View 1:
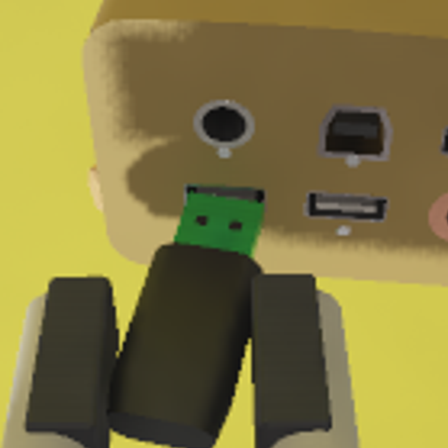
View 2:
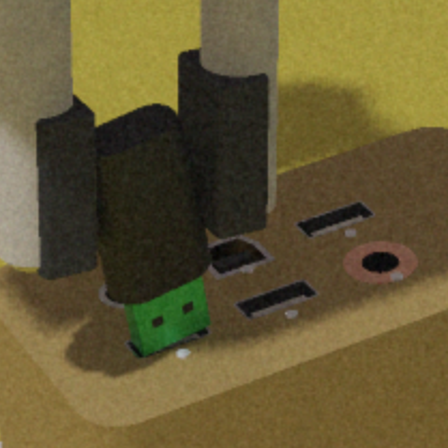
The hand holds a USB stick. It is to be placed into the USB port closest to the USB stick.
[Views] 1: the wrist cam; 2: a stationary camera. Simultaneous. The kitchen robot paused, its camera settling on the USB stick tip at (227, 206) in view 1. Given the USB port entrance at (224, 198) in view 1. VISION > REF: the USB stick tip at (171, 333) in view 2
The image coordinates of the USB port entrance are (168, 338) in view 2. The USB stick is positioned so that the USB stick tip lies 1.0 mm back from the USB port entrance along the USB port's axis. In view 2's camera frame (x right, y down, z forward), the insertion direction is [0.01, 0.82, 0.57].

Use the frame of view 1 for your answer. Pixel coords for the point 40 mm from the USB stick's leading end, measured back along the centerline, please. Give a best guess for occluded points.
(160, 427)

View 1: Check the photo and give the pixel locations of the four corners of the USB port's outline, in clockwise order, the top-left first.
(185, 185), (263, 190), (263, 212), (187, 207)

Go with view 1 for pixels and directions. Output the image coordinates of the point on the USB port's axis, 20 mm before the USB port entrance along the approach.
(211, 294)

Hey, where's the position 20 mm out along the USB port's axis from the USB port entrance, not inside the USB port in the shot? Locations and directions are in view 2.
(158, 231)

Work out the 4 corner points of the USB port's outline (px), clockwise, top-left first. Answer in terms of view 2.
(126, 342), (196, 318), (209, 333), (139, 358)

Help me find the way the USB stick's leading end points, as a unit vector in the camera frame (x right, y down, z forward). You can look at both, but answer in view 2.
[0.07, 0.74, 0.67]

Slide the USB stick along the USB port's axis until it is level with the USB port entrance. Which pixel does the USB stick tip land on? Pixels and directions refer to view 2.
(172, 339)

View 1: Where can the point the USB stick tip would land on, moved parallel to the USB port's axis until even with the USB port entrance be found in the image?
(227, 201)

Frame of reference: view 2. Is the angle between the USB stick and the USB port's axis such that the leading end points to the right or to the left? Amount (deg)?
right, 5 degrees

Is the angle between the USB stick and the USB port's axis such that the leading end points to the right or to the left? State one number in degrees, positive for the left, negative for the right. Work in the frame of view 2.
-5

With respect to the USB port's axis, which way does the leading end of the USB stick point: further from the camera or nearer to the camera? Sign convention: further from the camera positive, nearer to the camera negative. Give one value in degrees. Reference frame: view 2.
7

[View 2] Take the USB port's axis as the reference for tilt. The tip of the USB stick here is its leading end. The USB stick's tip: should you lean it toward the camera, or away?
toward

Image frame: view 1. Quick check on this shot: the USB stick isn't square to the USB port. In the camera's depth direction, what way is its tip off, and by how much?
Toward the camera, 5°
